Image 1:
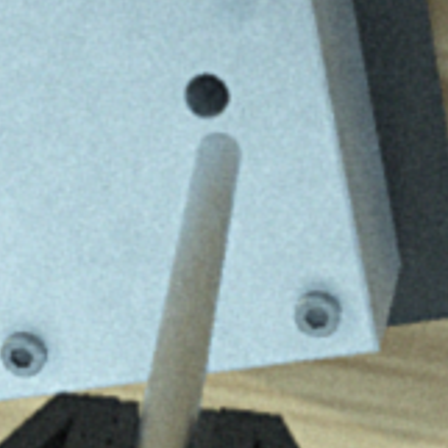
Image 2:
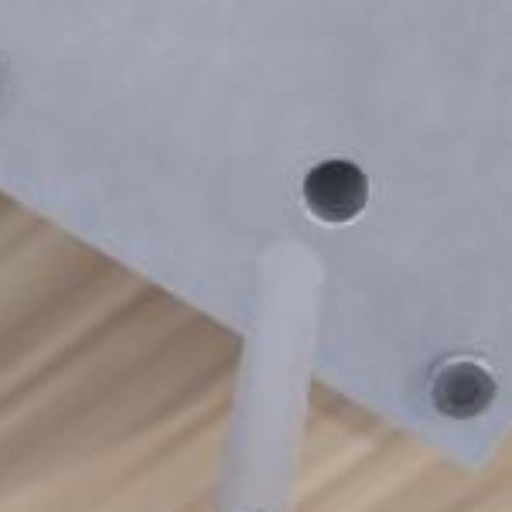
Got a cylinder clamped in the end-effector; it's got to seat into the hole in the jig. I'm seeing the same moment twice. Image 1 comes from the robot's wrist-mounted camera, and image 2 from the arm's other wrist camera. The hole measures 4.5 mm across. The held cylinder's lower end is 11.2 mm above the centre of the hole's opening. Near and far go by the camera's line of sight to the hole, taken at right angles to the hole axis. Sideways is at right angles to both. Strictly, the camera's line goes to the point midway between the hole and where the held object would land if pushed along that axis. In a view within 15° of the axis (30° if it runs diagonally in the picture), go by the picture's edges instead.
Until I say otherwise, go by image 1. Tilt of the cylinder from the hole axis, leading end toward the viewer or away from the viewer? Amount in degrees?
toward, 2°
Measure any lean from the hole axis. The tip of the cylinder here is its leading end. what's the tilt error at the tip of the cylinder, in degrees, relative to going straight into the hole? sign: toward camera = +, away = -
+2°
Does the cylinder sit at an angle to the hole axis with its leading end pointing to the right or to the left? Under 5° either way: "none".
left
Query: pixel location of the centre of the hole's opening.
(206, 96)
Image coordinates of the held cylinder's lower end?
(219, 153)
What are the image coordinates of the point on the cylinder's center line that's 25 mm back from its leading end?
(197, 271)
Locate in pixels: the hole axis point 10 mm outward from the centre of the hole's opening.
(188, 125)
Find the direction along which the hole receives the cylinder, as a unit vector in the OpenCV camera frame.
[0.11, -0.50, 0.86]
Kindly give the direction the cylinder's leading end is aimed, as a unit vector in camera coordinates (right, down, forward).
[0.02, -0.58, 0.81]
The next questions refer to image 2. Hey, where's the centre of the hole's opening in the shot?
(335, 193)
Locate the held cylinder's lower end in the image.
(290, 272)
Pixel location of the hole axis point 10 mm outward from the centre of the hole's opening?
(348, 255)
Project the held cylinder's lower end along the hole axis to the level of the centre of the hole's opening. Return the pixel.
(279, 202)
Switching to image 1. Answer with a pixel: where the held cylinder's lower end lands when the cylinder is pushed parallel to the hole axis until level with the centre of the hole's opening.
(238, 119)
